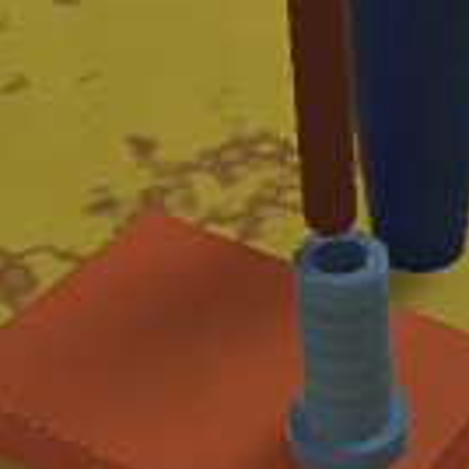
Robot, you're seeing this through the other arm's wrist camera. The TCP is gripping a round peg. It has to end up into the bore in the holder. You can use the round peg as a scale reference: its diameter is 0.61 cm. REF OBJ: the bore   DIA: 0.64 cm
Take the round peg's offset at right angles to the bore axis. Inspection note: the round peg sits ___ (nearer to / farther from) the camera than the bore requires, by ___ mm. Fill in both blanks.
Farther from, 1.7 mm
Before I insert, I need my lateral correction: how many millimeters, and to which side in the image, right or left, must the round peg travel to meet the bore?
0.8 mm, right
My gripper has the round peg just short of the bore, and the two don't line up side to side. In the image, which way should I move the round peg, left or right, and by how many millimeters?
Right, 0.8 mm
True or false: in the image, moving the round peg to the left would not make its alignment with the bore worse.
False
